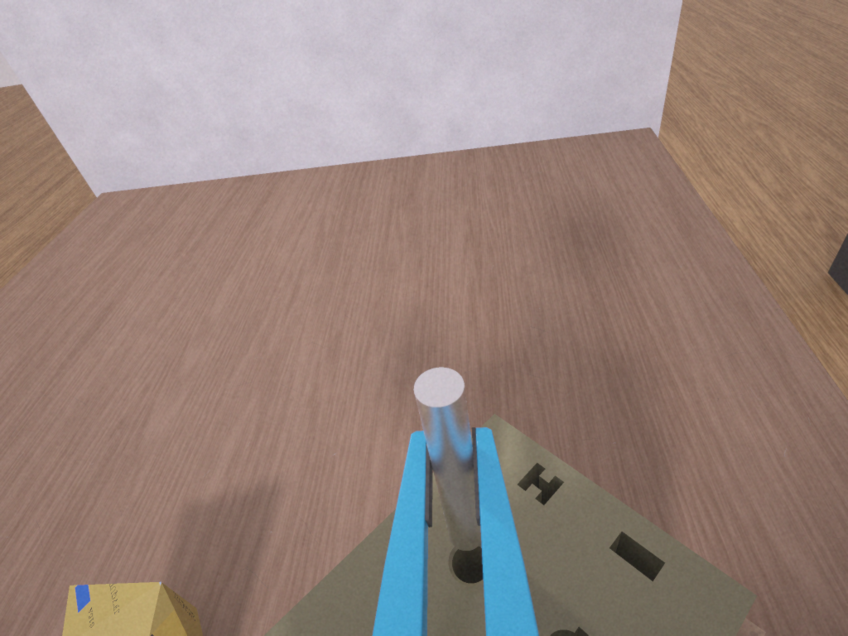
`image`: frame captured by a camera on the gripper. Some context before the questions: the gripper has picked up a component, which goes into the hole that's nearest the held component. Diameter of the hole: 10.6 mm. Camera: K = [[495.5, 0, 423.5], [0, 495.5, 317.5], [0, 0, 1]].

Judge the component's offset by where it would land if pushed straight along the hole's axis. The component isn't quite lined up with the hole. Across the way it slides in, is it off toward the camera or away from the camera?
away
